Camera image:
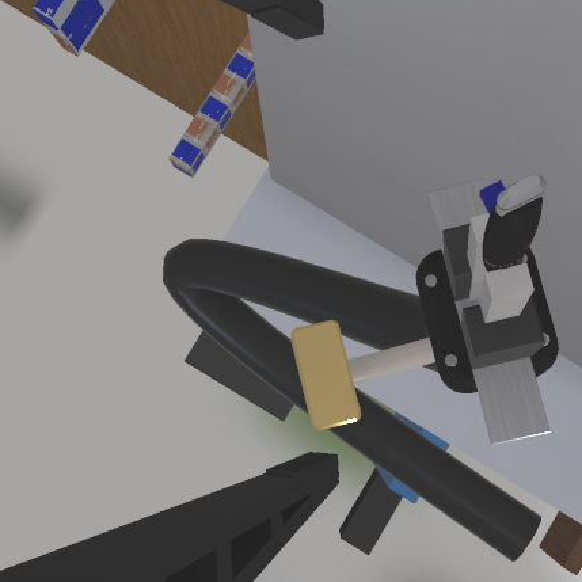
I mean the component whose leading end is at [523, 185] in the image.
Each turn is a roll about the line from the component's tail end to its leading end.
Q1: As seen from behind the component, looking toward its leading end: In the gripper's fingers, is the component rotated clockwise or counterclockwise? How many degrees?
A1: clockwise, 12°
